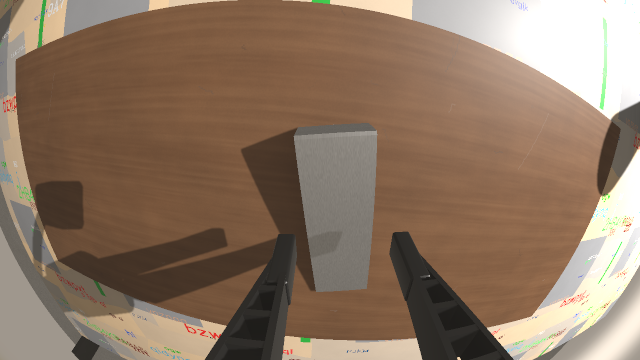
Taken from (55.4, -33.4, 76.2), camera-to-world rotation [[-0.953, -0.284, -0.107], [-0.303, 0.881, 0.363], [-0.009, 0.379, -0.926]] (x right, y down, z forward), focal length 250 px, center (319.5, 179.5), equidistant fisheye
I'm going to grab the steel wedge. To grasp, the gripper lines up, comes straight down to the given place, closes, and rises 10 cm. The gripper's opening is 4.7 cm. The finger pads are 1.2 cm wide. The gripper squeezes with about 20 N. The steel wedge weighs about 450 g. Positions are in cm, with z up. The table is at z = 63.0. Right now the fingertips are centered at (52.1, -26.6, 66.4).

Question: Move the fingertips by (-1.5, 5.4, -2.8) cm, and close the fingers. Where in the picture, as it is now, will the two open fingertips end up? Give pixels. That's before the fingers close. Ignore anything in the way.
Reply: (300, 283) and (366, 282)

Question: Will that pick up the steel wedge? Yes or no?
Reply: No

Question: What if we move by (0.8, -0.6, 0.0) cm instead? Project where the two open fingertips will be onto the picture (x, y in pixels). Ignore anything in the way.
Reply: (284, 232) and (382, 231)

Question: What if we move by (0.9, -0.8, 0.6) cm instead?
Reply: (279, 235) and (383, 234)

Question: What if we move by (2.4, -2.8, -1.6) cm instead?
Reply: (268, 169) and (363, 168)

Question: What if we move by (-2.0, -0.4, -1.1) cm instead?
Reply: (336, 236) and (420, 233)

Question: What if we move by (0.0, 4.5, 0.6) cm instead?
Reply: (276, 308) and (357, 308)
